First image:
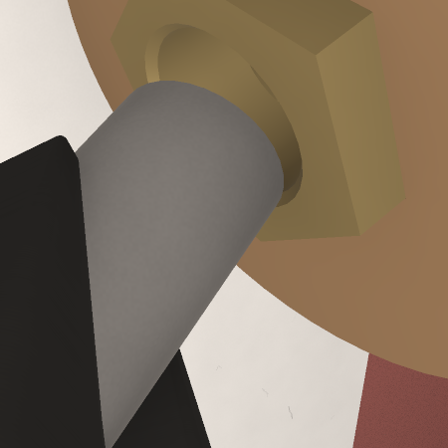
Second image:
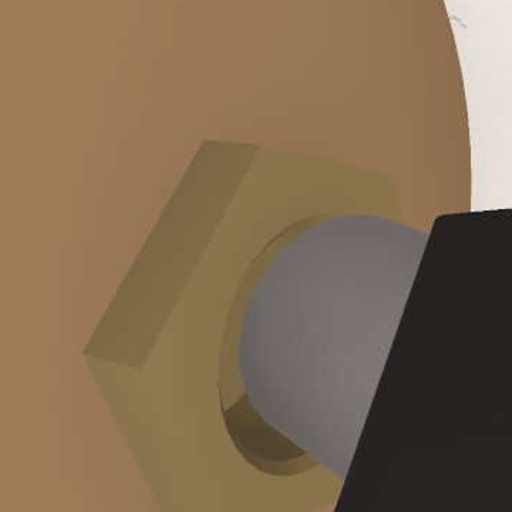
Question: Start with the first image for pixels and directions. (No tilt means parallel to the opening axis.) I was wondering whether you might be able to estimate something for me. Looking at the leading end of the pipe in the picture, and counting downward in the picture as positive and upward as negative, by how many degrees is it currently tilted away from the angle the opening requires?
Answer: -11°

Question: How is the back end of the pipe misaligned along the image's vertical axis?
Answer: Tilted down

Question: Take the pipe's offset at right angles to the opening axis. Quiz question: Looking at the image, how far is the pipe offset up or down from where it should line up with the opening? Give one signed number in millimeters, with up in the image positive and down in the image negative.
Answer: -3.4 mm

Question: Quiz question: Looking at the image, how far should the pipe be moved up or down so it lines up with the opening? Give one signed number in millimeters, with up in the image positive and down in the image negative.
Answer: +3.4 mm

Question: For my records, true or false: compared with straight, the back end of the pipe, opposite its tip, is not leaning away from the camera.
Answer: True

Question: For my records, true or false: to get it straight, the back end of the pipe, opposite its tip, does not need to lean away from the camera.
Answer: False

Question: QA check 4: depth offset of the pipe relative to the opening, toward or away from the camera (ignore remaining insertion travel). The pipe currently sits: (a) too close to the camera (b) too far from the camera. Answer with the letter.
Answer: b
